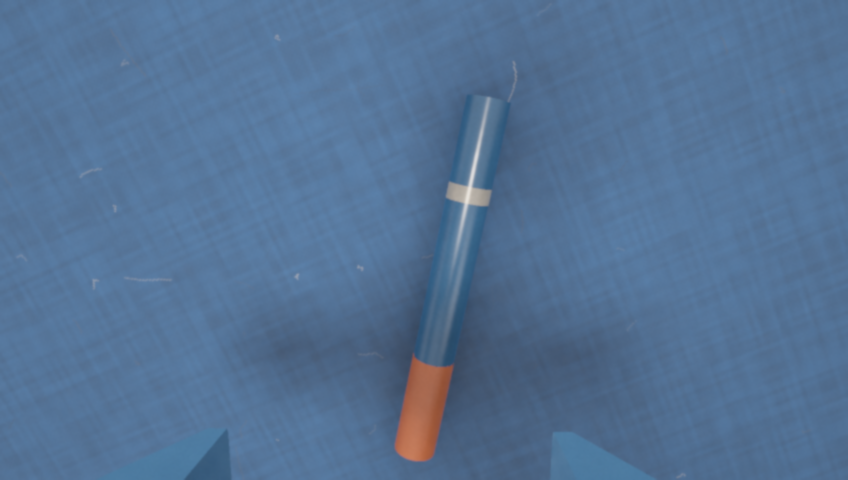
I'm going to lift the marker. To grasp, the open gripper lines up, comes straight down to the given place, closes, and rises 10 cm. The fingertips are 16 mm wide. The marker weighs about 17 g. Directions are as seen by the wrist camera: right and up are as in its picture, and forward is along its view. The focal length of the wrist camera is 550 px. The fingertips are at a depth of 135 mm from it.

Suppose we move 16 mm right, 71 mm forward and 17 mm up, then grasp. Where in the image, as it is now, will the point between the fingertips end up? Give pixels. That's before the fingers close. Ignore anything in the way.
[445, 338]

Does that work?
No.
